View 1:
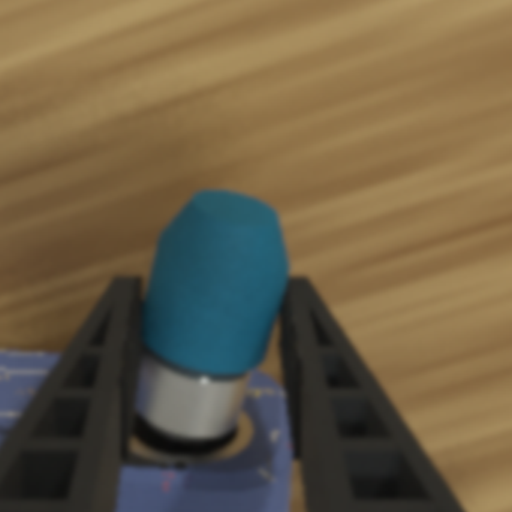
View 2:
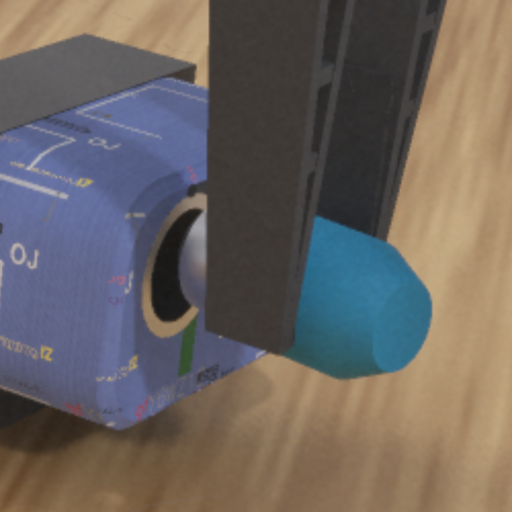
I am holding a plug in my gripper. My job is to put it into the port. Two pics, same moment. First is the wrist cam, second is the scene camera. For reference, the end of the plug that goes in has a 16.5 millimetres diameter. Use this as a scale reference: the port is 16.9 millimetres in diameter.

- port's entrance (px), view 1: (184, 426)
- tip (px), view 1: (181, 419)
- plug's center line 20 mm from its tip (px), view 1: (211, 302)
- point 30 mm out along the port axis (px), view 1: (191, 246)
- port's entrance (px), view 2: (182, 265)
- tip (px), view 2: (206, 248)
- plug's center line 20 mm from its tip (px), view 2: (314, 291)
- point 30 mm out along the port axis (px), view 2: (368, 325)
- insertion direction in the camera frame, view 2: [-0.84, -0.22, 0.50]
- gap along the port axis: 3.3 mm
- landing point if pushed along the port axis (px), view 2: (185, 242)
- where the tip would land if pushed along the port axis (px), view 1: (181, 438)
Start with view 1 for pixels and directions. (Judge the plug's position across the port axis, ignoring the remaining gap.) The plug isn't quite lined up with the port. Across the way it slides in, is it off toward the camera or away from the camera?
toward
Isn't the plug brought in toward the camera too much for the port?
Yes
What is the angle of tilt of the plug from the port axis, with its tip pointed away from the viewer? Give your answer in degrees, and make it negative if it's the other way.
1
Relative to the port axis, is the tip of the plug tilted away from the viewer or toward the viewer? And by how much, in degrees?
away, 1°
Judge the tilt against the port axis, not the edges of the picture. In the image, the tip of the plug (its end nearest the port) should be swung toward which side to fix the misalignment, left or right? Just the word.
right
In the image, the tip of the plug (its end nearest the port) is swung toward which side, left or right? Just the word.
left
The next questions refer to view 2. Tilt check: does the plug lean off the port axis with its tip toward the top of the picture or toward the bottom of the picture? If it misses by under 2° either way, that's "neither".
up
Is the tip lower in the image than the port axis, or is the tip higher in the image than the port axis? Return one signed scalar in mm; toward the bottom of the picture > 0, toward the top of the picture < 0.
-3.3
